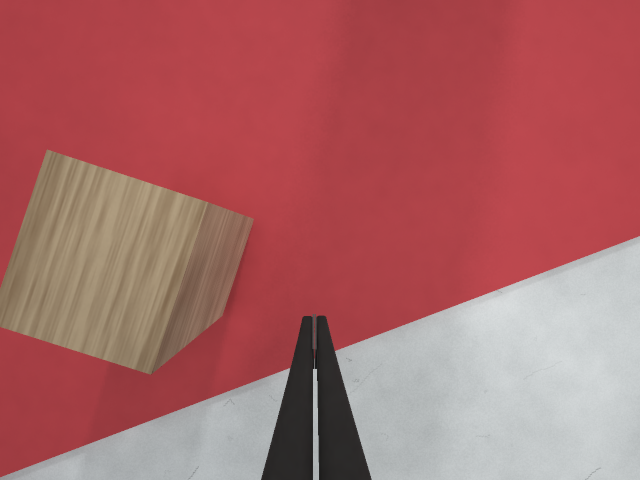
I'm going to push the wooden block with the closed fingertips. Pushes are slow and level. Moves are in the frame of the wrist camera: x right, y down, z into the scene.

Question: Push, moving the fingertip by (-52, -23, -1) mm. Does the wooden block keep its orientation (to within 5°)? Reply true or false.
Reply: true

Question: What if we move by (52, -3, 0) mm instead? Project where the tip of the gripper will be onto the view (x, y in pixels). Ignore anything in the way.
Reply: (449, 316)

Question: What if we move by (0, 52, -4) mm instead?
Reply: (314, 465)

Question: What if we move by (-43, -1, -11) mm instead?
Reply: (193, 328)

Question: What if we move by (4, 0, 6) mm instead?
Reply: (324, 319)

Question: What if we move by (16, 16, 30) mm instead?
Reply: (348, 341)
